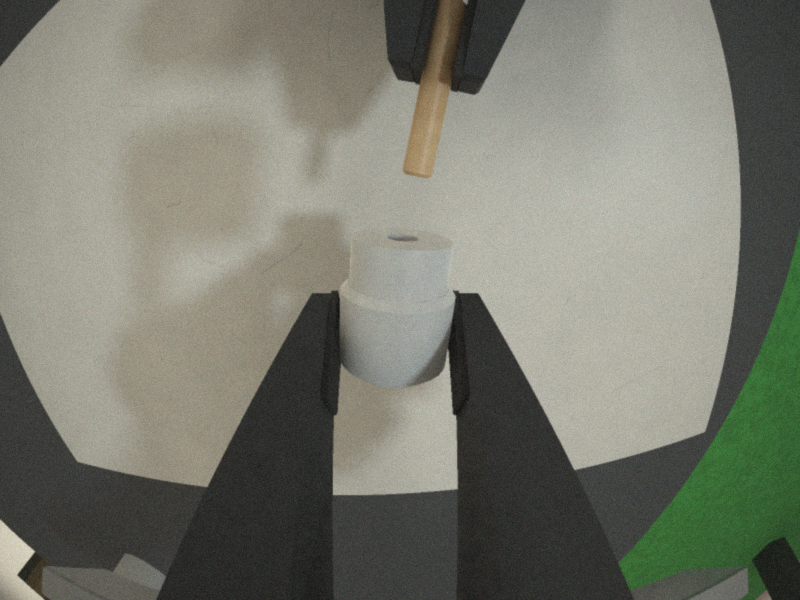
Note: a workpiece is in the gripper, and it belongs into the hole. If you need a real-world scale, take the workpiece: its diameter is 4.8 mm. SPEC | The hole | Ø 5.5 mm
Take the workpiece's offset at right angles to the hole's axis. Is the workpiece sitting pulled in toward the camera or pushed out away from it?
Pulled in toward the camera, 2 mm.
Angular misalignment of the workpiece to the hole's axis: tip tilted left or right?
left
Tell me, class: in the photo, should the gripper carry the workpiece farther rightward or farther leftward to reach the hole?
It should carry it farther leftward.
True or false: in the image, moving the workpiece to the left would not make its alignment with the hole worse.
True
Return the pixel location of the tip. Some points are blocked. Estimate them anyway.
x=416, y=176
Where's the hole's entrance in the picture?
x=402, y=237
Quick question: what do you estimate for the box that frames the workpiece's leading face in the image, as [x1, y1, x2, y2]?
[405, 174, 427, 178]
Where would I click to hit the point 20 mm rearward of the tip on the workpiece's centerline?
x=441, y=56
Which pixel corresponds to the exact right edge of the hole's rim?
x=418, y=239
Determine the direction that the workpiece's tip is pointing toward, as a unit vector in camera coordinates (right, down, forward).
[-0.19, 0.92, 0.33]
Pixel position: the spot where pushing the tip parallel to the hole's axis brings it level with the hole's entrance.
x=410, y=241
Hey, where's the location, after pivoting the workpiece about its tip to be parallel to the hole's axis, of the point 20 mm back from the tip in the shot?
x=426, y=54
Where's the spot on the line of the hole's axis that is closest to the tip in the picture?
x=407, y=175
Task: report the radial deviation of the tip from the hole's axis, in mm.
2
